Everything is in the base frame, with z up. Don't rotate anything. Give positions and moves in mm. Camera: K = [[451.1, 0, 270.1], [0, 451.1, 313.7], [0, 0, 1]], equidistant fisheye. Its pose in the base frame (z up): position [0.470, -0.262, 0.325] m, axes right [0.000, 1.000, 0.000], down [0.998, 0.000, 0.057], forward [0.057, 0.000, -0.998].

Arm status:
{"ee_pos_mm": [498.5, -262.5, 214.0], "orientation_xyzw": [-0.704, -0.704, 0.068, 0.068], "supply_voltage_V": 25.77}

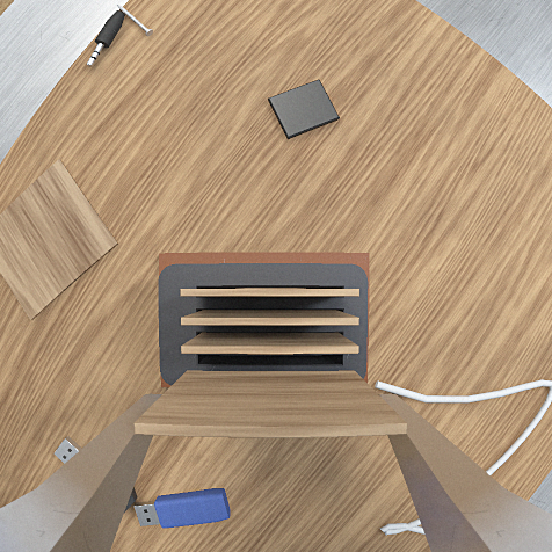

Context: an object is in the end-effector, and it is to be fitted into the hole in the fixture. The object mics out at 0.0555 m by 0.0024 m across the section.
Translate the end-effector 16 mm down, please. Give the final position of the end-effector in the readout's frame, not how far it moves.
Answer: [498.5, -262.5, 198.0]
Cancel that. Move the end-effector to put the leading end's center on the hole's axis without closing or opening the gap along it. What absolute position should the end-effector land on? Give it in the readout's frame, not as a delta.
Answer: [498.2, -262.7, 214.0]
